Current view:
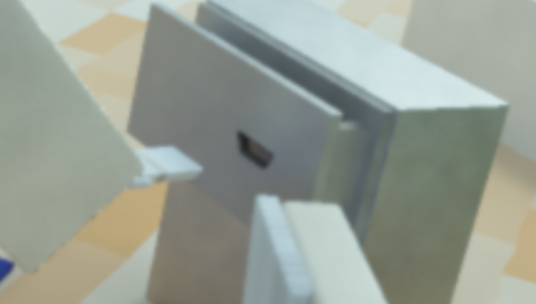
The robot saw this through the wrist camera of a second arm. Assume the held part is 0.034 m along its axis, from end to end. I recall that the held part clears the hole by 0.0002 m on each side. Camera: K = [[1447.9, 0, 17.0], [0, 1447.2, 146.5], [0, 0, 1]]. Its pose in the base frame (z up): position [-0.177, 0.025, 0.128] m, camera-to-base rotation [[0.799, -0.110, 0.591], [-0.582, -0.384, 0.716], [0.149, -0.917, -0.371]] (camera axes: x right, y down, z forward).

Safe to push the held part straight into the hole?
No. Tilt the held part's rear end 2 degrees up in the image, pivoting on its tip. Shift the held part 1.4 mm up in the image and 7.0 mm closer to the camera. Then push it straight in.
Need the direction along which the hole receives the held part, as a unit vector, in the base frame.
[0.99, -0.17, 0.00]
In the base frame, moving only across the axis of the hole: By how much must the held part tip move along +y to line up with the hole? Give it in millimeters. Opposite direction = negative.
-5.6
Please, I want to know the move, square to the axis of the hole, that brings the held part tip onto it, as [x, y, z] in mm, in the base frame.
[-1.0, -5.6, 4.2]
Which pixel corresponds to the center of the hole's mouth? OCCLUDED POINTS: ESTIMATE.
(253, 151)
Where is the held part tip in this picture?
(186, 163)
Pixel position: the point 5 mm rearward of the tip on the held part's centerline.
(160, 166)
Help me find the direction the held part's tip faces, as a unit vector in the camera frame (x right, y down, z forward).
[0.88, -0.08, 0.47]
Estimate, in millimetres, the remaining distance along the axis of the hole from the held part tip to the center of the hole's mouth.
8.3 mm
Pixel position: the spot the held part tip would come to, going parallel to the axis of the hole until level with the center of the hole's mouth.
(228, 161)
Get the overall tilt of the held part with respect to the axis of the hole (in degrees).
3 degrees
